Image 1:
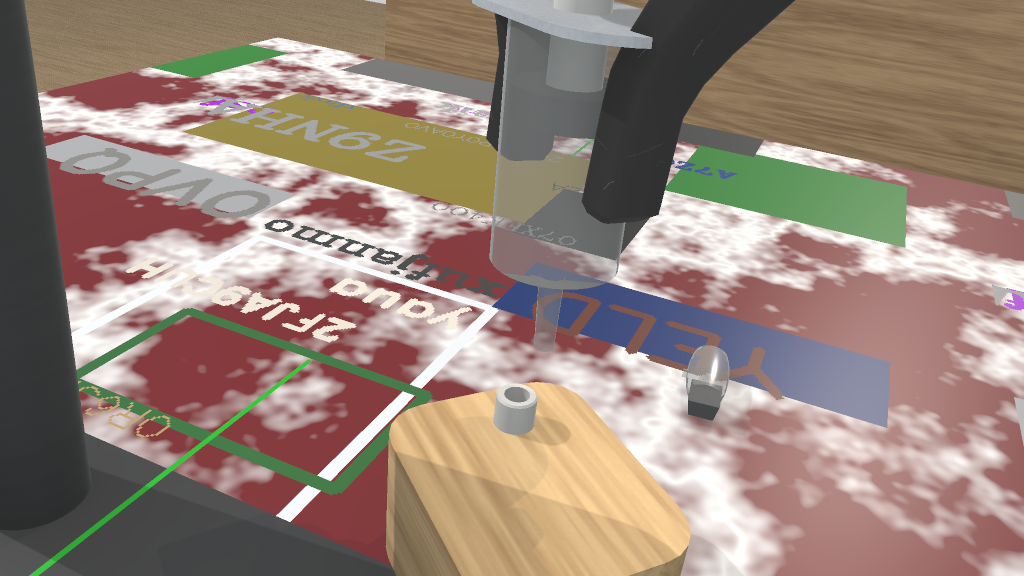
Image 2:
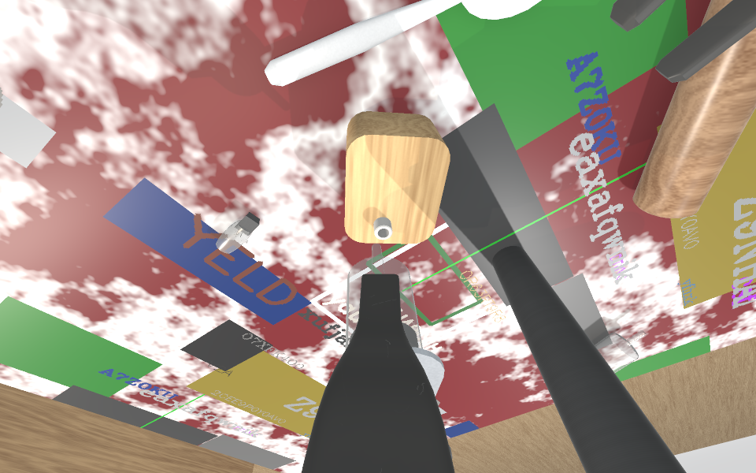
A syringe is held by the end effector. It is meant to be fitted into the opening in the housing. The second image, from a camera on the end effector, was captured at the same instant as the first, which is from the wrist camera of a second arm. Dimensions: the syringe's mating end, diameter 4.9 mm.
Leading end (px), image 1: (543, 346)
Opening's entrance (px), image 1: (517, 394)
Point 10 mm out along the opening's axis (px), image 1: (522, 352)
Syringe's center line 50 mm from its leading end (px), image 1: (573, 90)
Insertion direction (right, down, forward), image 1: [-0.10, 0.88, 0.47]
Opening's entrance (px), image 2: (383, 233)
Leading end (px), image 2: (376, 246)
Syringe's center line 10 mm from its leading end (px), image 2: (377, 263)
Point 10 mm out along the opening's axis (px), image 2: (385, 247)
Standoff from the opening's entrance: 11.3 mm
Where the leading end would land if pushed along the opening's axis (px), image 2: (374, 230)
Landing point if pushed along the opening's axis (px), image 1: (537, 393)
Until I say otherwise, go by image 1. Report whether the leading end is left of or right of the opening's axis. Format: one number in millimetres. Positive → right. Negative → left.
4.0
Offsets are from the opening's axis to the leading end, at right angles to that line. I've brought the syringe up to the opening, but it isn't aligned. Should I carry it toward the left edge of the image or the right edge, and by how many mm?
The left edge, 4.0 mm
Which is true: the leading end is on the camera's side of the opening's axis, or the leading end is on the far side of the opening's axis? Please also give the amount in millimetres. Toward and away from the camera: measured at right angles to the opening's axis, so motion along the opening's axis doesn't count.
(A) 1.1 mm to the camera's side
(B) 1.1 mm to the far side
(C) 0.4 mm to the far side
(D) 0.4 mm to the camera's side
B
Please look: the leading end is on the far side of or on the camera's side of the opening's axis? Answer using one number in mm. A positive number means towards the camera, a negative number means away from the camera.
-1.1
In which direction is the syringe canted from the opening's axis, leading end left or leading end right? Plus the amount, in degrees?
Right, 1°
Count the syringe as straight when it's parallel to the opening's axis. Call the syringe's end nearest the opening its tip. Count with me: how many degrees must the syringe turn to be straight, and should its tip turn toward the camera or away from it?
2 degrees, away from the camera.
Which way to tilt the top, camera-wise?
Toward the camera.
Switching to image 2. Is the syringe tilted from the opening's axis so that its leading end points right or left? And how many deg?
Right, 1°
